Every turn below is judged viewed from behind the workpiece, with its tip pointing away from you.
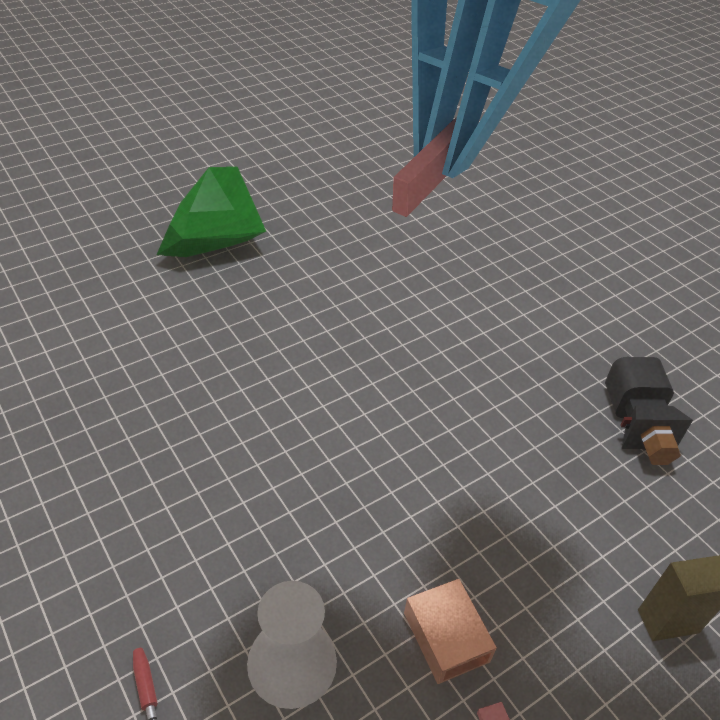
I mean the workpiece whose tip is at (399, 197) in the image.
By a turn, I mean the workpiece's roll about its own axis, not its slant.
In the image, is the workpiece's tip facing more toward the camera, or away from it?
toward
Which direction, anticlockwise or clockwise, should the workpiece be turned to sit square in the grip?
anticlockwise
